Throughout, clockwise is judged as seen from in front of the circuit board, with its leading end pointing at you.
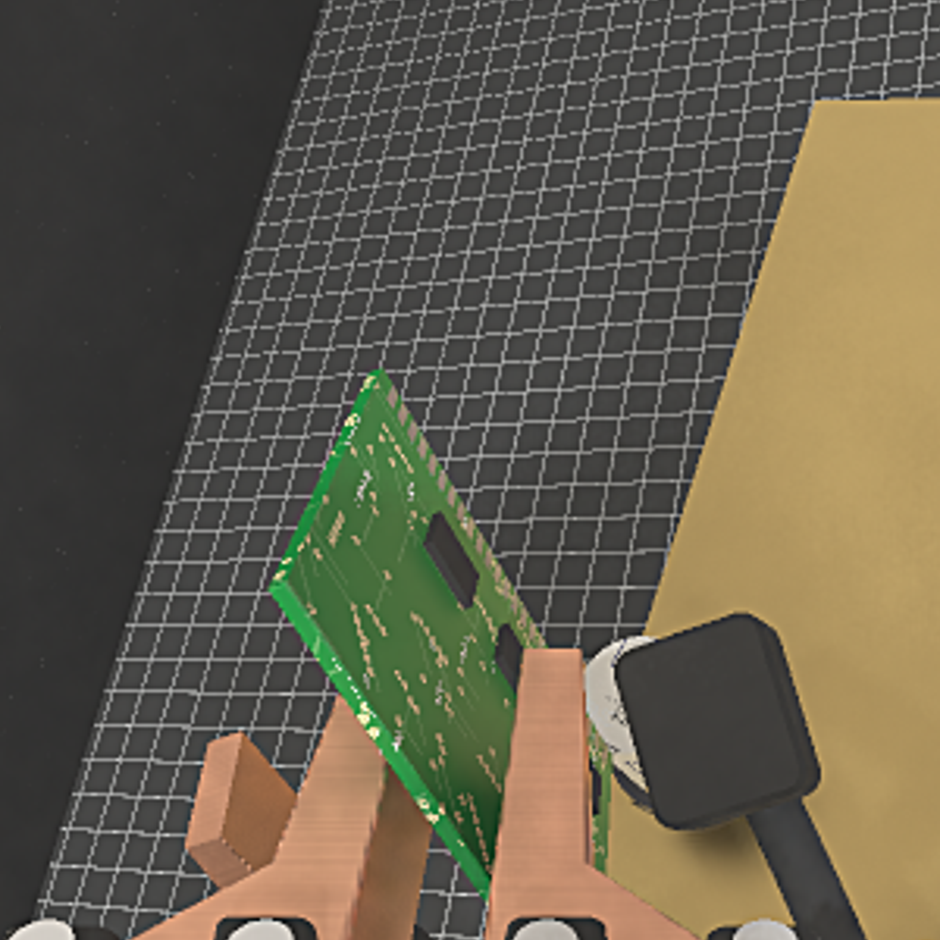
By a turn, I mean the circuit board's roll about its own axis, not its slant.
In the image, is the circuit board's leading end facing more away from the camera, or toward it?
away
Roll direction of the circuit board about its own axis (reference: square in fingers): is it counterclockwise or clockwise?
clockwise
